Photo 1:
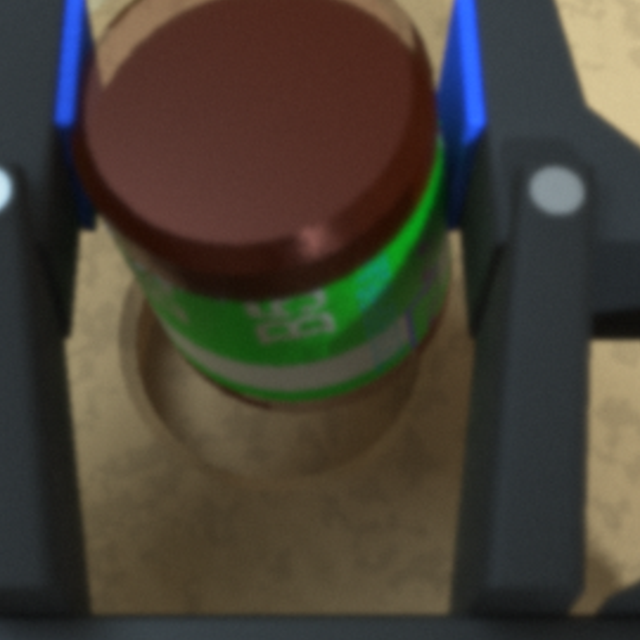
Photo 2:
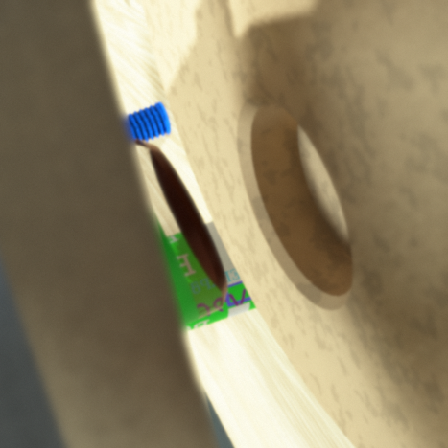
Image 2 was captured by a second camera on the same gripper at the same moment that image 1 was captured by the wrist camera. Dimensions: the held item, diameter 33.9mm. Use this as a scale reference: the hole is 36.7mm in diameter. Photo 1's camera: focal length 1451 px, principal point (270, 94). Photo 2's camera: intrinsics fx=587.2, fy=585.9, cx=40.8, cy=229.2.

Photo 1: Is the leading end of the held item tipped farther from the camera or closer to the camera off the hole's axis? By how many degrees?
0°
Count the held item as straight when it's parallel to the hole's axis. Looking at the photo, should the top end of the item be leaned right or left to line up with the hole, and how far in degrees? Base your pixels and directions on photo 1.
Right, 7°
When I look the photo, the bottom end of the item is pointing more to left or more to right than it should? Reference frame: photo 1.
right
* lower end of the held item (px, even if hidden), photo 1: (306, 275)
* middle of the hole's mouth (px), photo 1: (278, 330)
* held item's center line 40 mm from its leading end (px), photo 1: (251, 108)
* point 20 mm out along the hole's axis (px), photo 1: (273, 269)
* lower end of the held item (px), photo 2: (186, 218)
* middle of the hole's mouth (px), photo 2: (286, 203)
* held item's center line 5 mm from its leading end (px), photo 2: (161, 230)
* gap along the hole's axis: 18.0 mm
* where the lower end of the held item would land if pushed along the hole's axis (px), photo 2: (281, 184)
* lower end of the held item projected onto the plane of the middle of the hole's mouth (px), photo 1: (307, 330)
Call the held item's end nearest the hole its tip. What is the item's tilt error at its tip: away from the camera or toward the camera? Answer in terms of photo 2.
The tip is off by 2° toward the camera.
